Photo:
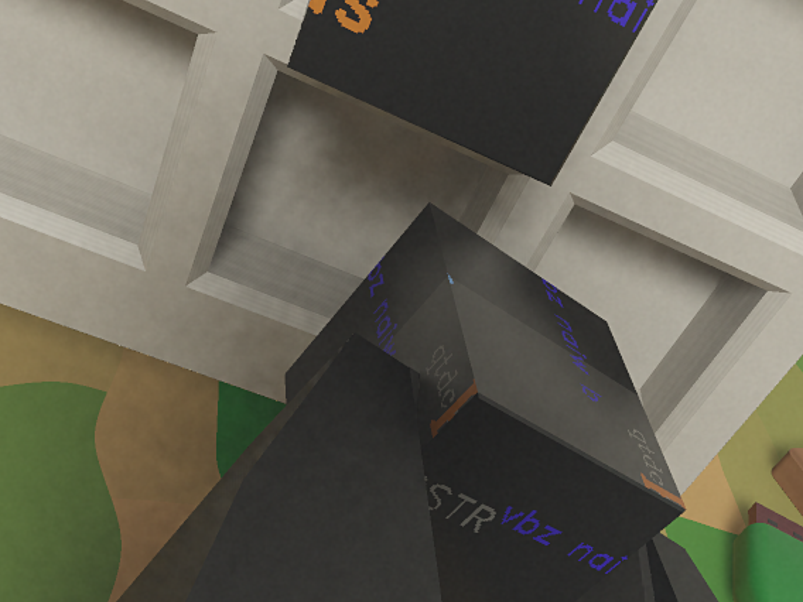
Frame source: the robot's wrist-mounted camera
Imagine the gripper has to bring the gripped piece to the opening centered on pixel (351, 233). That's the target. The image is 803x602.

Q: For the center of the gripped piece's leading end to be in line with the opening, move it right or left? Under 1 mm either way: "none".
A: Left
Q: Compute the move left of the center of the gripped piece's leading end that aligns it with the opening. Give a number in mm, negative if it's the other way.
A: 13
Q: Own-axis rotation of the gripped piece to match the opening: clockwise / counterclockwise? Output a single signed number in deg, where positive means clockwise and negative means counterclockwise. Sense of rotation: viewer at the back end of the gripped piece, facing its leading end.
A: -15
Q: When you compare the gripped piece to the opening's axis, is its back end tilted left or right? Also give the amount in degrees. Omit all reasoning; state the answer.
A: Right, 9°
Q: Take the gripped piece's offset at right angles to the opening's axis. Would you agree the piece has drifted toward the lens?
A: No
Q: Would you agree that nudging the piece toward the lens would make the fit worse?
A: No
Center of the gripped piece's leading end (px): (446, 346)
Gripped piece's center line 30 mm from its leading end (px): (488, 524)
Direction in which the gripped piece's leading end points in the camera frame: [-0.16, -0.70, 0.70]
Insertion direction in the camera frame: [0.00, -0.69, 0.72]
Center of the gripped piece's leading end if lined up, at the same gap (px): (341, 288)
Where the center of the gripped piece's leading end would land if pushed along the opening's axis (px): (449, 289)
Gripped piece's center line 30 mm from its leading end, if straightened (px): (440, 523)
